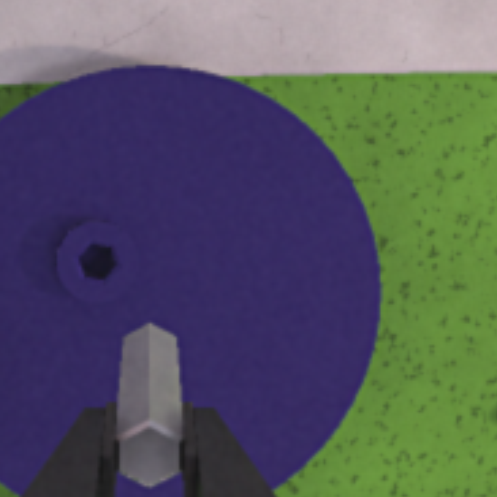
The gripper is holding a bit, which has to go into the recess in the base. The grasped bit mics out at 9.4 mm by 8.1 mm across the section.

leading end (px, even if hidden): (150, 349)
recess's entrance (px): (97, 262)
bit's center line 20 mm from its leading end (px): (149, 405)
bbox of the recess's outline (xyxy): [79, 244, 116, 280]
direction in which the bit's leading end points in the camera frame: [0.00, -0.17, 0.98]
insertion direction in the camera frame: [-0.14, -0.02, 0.99]

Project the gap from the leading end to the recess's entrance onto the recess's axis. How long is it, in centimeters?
Unclear when looking along the axis: probably 8.30 to 10.70 cm. A side view would help.
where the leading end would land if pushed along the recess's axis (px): (104, 271)
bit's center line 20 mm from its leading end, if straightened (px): (170, 383)

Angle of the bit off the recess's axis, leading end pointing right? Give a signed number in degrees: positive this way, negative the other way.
8

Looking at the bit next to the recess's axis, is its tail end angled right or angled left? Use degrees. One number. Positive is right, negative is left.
-8

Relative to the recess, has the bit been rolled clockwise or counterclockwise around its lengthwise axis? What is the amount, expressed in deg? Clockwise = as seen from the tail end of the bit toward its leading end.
clockwise, 17°

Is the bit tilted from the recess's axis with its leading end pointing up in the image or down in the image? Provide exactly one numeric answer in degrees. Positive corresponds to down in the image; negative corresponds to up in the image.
-9

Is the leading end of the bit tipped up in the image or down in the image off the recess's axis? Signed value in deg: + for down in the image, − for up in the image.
-9
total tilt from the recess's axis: 12°
